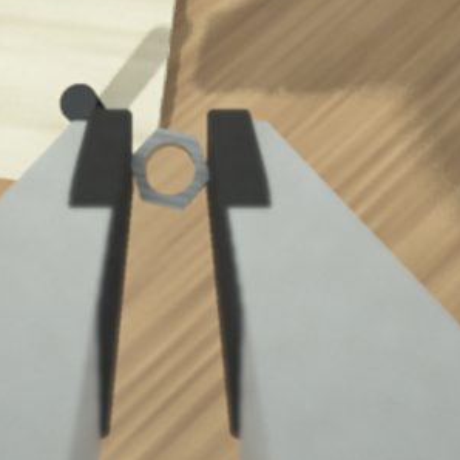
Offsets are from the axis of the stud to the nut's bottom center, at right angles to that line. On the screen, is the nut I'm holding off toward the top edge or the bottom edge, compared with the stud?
bottom

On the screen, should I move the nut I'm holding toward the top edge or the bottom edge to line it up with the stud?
top

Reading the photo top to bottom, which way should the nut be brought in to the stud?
Toward the top

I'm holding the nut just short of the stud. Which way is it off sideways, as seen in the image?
Right.

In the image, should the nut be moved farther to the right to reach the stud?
No
